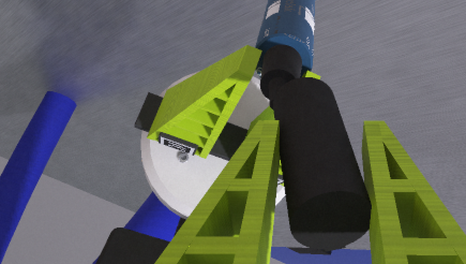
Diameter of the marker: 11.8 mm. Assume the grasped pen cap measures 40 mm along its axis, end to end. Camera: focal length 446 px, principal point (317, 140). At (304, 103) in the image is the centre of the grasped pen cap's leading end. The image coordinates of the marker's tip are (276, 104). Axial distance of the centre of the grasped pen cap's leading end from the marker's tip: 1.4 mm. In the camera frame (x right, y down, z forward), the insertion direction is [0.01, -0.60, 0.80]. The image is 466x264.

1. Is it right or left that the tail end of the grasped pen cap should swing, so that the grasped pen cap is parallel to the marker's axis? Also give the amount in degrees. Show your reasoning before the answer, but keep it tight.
Leading end at (304, 103)
30 mm back along its center line: (323, 184)
If it were straight, that would be at (299, 183)
The difference has a component of 24.5 px right
At about 4.92 px/mm, that's 24.5 / 4.92 = 5.0 mm
Its tail end leans asin(5.0 / 30) = 10° that way, so its leading end points left
=> 10 degrees left
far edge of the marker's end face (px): (275, 110)
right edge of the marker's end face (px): (283, 105)
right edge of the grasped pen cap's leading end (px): (334, 104)
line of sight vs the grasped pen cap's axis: 34 degrees
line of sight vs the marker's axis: 33 degrees
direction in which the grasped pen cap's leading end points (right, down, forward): [-0.16, -0.61, 0.77]
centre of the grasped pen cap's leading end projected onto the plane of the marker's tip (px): (304, 100)
